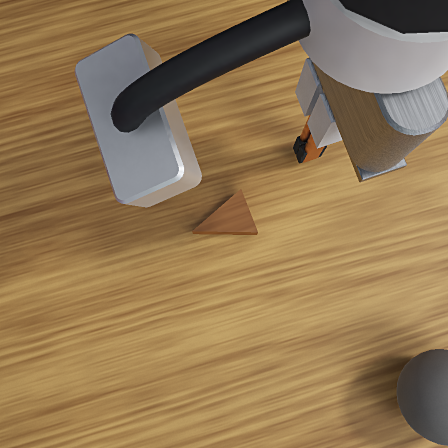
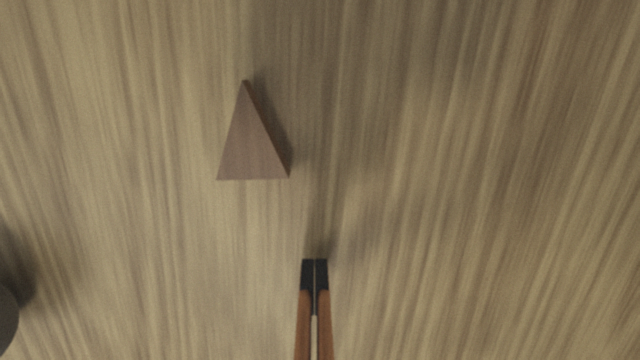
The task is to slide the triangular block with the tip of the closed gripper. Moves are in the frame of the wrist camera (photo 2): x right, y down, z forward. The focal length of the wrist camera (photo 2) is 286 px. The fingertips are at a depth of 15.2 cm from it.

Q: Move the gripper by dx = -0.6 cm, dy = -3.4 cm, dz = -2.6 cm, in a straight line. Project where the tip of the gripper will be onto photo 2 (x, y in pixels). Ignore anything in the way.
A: (298, 213)

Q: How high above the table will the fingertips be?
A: 2.0 cm

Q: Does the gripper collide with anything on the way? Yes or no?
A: No

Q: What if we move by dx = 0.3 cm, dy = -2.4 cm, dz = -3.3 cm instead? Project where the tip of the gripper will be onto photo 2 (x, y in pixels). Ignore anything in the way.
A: (319, 239)
